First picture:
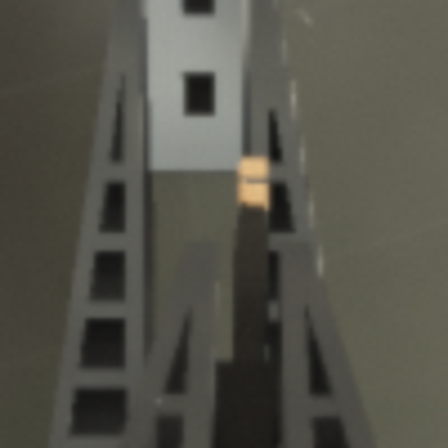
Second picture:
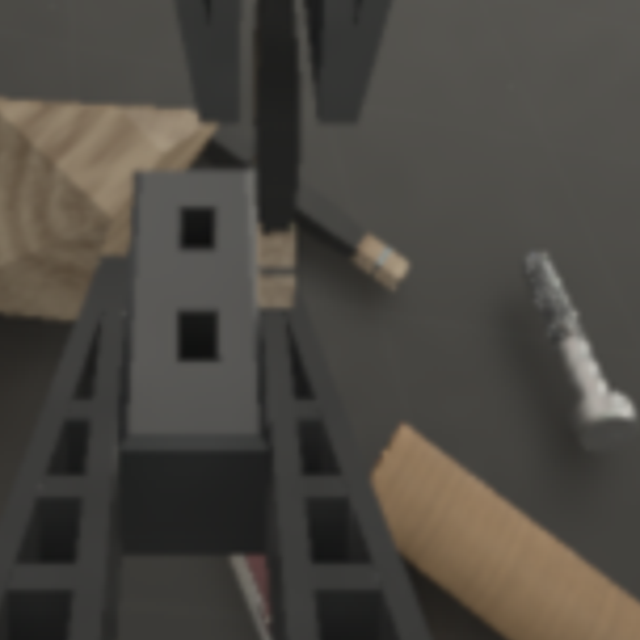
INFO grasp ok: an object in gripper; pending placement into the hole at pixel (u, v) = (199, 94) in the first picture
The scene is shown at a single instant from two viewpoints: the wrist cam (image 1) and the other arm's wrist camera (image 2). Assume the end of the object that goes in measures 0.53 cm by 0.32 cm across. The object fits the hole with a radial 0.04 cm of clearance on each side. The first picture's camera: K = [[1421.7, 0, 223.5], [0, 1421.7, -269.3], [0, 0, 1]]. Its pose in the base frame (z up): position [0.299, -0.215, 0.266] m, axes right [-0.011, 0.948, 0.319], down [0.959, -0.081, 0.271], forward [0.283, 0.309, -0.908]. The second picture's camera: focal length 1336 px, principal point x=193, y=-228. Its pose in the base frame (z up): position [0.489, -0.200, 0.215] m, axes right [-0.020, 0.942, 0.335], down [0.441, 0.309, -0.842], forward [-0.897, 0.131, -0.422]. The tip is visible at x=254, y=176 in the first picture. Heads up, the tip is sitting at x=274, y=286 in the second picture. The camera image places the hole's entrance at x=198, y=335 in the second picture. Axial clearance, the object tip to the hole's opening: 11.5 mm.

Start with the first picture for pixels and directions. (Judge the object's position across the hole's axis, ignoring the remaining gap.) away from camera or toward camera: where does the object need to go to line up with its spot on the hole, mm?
toward camera, 4.2 mm
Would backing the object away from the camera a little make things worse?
Yes
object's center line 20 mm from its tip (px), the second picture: x=275, y=116
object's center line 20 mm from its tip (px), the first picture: x=251, y=284
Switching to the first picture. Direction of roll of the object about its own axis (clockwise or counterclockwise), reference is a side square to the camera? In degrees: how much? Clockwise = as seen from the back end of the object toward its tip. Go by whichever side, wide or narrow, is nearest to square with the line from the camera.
Can't tell exactly from this view: probably between 19 deg clockwise and 10 deg counterclockwise. I'd look again from closer, or from another side.
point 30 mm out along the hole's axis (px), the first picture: x=190, y=240
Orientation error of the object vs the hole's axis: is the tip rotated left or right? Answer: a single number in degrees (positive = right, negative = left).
+1
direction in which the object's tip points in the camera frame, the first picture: [0.04, -0.28, 0.96]
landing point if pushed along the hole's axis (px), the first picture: x=253, y=124
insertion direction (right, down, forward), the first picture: [0.02, -0.28, 0.96]
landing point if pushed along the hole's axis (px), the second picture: x=271, y=373
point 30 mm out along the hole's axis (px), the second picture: x=198, y=96
